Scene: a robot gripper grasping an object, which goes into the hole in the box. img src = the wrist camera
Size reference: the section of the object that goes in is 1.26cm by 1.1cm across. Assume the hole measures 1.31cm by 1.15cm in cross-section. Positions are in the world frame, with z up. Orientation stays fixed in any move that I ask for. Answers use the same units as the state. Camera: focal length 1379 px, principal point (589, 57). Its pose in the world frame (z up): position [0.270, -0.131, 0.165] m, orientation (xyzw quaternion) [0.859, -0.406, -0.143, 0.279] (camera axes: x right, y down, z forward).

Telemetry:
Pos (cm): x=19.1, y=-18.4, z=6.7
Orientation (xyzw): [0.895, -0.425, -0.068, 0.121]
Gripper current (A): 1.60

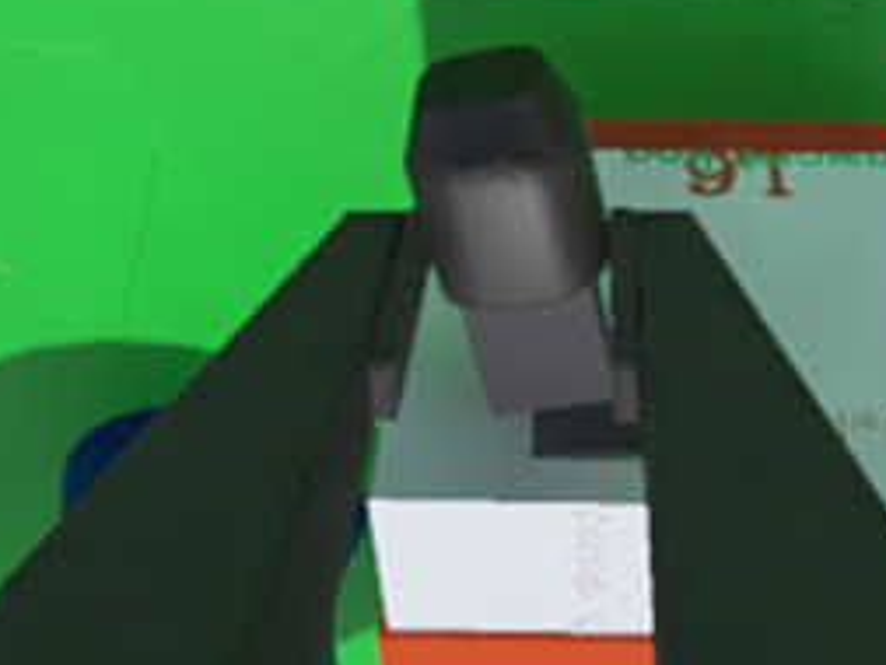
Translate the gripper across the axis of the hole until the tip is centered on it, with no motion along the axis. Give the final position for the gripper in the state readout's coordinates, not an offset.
x=19.4, y=-18.8, z=6.8

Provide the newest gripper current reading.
1.60 A
